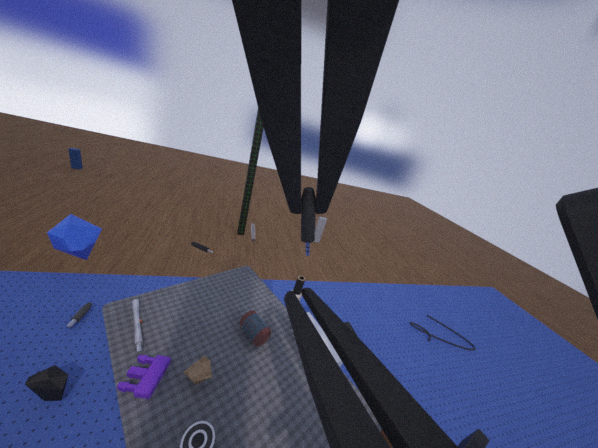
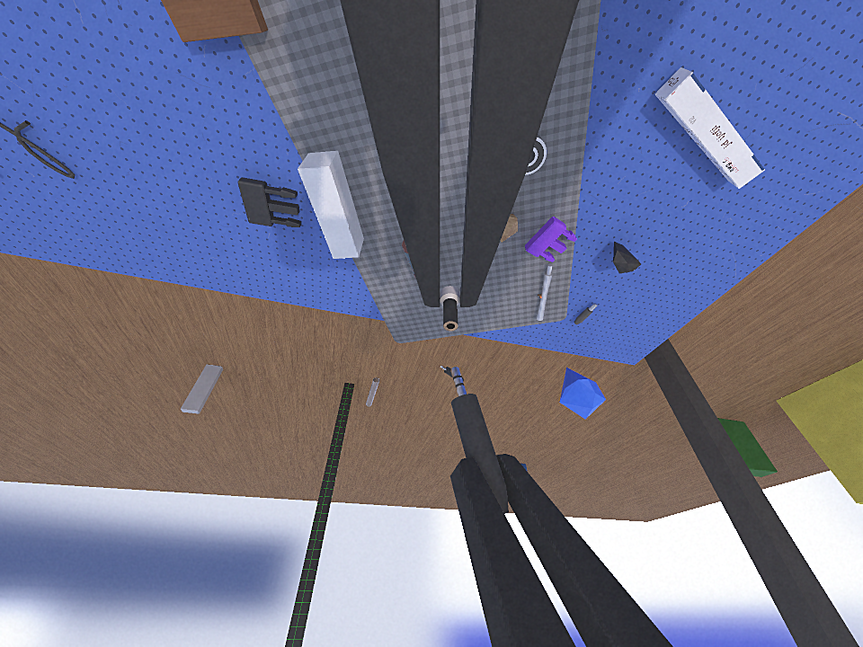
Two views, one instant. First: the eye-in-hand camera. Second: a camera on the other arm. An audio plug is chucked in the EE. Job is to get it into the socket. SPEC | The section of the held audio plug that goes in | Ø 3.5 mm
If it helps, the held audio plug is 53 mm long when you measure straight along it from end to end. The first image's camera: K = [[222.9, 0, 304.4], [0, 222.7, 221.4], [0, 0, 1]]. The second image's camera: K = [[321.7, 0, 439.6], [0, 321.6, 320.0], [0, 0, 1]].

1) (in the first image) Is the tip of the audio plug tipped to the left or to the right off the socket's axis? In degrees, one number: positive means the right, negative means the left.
15
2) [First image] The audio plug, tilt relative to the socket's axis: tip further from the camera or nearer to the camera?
further
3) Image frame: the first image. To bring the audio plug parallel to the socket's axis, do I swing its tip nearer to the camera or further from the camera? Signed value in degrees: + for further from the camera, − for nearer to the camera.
-4
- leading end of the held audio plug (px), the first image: (307, 255)
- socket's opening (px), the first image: (301, 278)
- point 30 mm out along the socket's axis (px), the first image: (312, 247)
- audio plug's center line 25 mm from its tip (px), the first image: (308, 226)
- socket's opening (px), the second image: (450, 326)
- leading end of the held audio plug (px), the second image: (454, 368)
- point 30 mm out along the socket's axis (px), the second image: (452, 383)
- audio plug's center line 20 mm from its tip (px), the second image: (468, 414)
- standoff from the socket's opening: 22.2 mm
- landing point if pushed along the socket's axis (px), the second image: (452, 327)
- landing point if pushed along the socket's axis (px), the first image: (300, 277)
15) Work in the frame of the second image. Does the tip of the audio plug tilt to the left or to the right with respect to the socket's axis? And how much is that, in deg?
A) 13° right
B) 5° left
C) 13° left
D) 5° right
C
